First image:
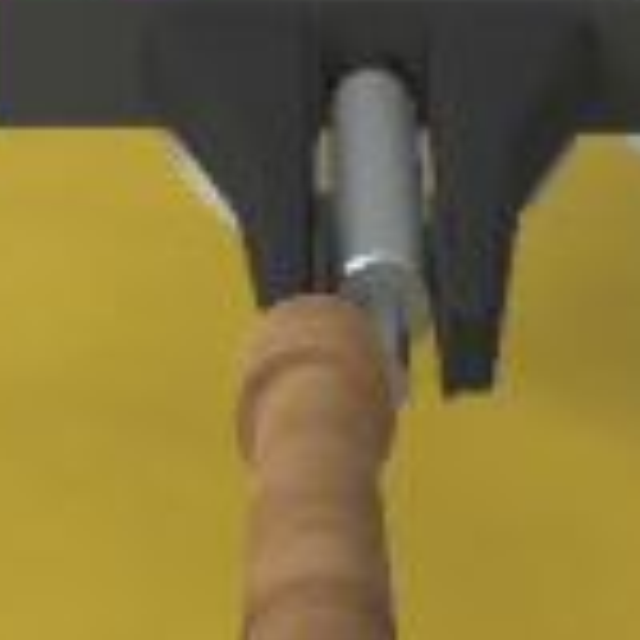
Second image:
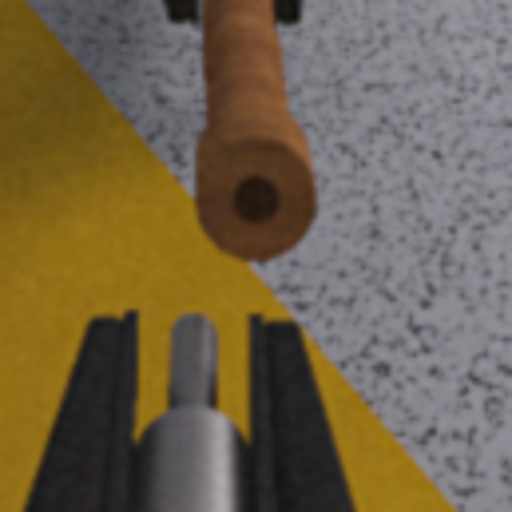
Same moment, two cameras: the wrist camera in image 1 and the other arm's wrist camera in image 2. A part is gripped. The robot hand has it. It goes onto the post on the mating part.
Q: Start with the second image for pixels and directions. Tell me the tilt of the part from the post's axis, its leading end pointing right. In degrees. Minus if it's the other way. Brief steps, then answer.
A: Leading end at (256, 200)
50 mm back along its center line: (238, 21)
If it were straight, that would be at (245, 5)
The difference has a component of 7.0 px left
At about 5.83 px/mm, that's 7.0 / 5.83 = 1.2 mm
Its back end leans asin(1.2 / 50) = 1° that way, so its leading end points right
Answer: 1
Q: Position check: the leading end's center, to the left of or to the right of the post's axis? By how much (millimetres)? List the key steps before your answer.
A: Leading end at (256, 200), post at (193, 336)
Gap along the axis ≈ 12.3 mm
Pushed straight on, it lands at (260, 268)
Its miss has a component of 68.0 px right
Scale that way ≈ 8.4 px/mm
Offset = 68.0 / 8.4 = 8.1 mm
Answer: 8.1 mm right
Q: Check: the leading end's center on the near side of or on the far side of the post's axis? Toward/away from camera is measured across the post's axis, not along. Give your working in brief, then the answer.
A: The second image: leading end at (256, 200), post at (193, 336)
The first image: leading end at (314, 368), post at (386, 385)
Let g be the gap along the axis, d the offset away from the second image's camera, and s the offset to the right in the second image
s ≈ 8.1 mm
In the second image it looks 14.1 mm out along the axis: 0.62 g - 0.79 d + 0.03 s = 14.1
In the first image it looks -1.8 mm out along the axis: 0.48 g + 0.87 d - 0.08 s = -1.8
Solving: g = 12.1 mm, d = -8.0 mm
Answer: near side
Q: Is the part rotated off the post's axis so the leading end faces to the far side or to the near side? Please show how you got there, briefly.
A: Leading end at (256, 200)
50 mm back along its center line: (238, 21)
If it were straight, that would be at (245, 5)
The difference has a component of 16.2 px to the far side
At about 5.82 px/mm, that's 16.2 / 5.82 = 2.8 mm
Its back end leans asin(2.8 / 50) = 3° that way, so its leading end points to the near side
Answer: near side
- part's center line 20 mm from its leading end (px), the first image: (316, 495)
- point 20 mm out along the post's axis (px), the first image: (391, 494)
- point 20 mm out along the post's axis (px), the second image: (195, 221)
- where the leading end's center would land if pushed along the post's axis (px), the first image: (315, 308)
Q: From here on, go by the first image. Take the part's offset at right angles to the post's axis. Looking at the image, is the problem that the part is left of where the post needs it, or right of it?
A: It's left of it.
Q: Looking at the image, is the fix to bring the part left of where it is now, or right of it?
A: The fix is to bring it right.
